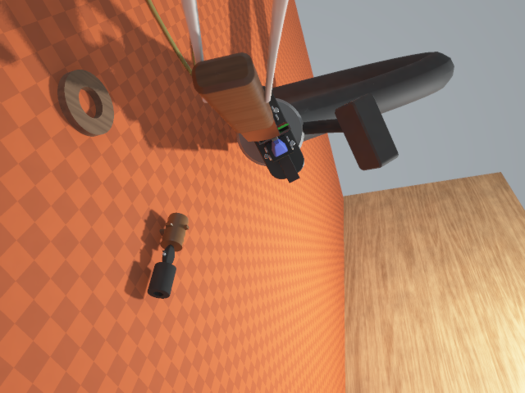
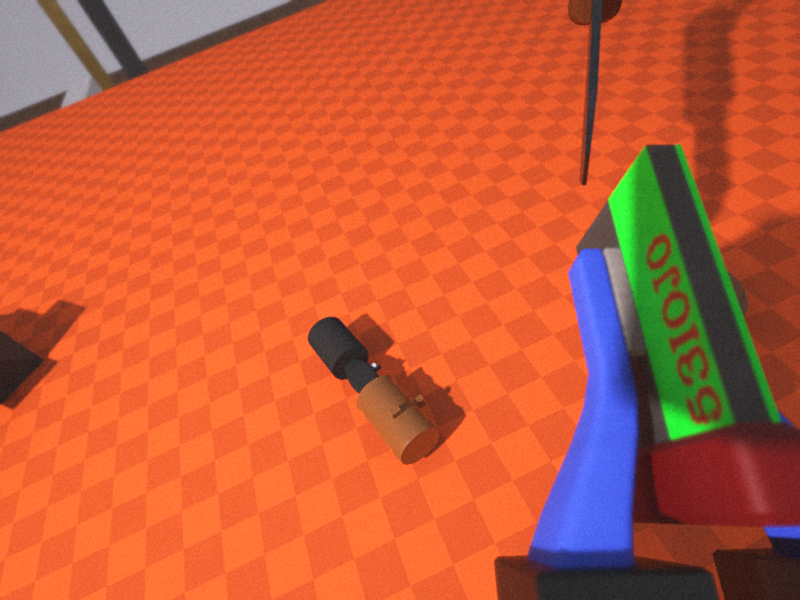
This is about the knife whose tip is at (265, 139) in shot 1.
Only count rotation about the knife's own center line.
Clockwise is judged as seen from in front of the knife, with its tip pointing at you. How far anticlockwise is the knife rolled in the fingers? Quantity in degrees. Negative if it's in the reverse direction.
-9
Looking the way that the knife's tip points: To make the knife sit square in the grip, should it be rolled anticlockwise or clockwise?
clockwise
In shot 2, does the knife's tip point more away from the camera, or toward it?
toward
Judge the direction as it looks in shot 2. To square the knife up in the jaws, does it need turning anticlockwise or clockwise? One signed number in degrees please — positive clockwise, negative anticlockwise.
-9
